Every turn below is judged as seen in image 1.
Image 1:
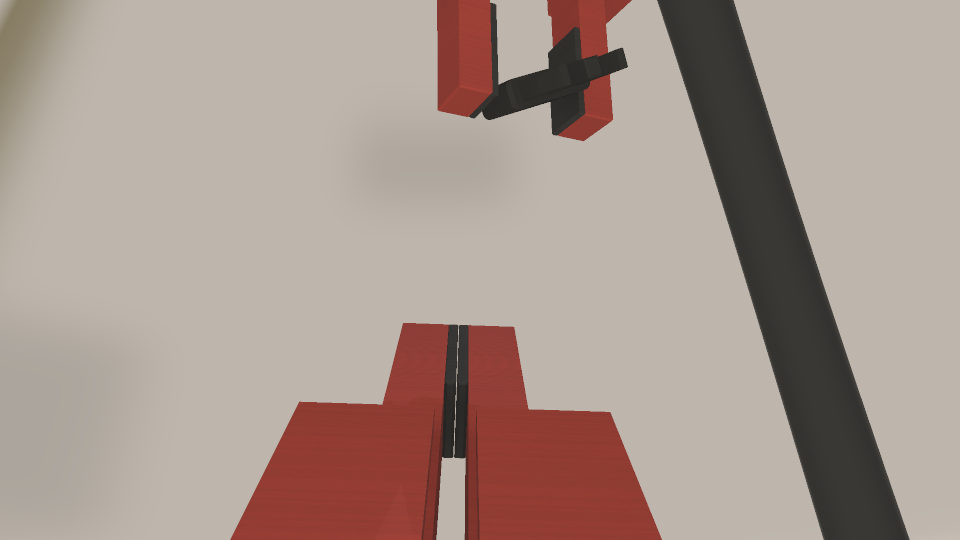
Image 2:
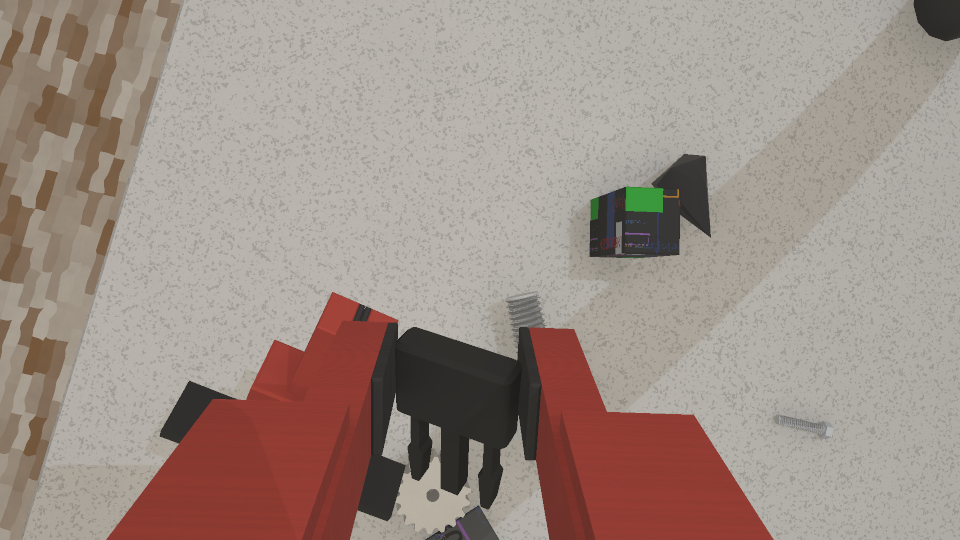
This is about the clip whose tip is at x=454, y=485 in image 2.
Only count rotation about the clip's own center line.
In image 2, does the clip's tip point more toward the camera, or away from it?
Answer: away

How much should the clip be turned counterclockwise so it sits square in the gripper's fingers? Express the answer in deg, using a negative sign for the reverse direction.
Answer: -25.7

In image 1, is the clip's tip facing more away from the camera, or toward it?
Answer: toward
